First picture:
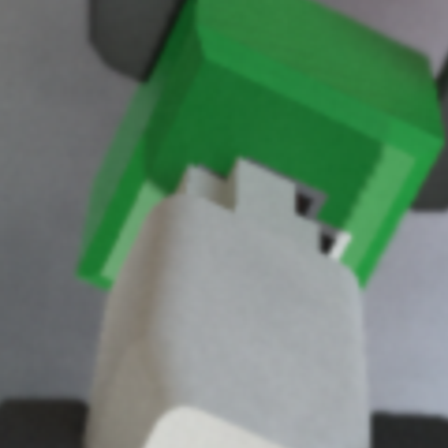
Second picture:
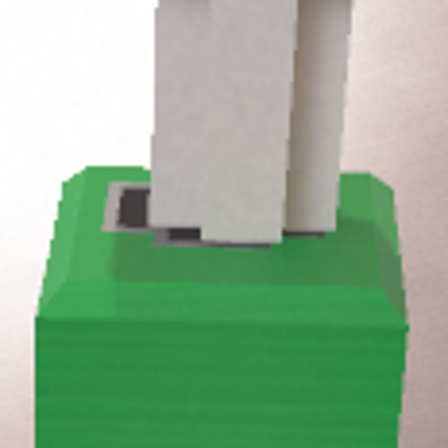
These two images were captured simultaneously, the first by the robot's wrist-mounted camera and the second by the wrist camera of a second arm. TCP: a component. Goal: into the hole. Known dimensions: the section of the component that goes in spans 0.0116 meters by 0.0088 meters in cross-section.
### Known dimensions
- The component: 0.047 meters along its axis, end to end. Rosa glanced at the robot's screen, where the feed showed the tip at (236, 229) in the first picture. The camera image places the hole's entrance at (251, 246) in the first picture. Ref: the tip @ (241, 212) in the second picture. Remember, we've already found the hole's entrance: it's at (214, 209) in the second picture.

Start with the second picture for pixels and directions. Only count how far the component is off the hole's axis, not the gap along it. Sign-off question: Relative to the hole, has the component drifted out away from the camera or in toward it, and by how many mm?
In toward the camera, 1 mm

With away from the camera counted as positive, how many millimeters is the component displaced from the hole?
-1 mm

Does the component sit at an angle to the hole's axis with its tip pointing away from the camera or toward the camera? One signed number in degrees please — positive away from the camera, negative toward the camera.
0
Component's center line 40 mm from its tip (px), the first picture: (226, 440)
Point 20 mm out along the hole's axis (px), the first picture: (248, 344)
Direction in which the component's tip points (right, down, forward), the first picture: [0.07, -0.55, 0.83]
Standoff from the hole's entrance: 0 mm
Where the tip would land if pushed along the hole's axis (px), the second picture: (241, 215)
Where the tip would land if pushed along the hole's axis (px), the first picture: (236, 228)
